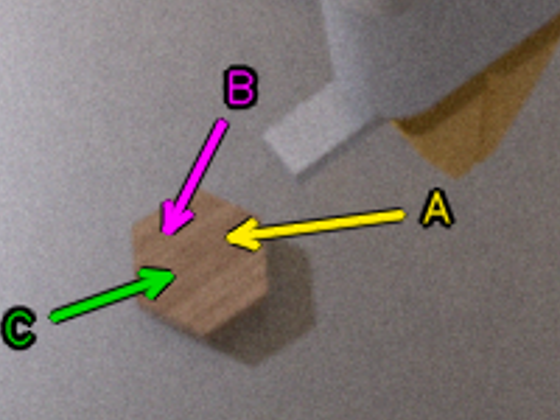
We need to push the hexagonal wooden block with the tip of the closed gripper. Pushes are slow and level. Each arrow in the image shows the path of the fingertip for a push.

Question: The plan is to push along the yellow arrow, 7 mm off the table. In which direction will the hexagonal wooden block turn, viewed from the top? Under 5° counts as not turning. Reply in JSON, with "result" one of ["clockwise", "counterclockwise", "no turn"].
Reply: {"result": "counterclockwise"}
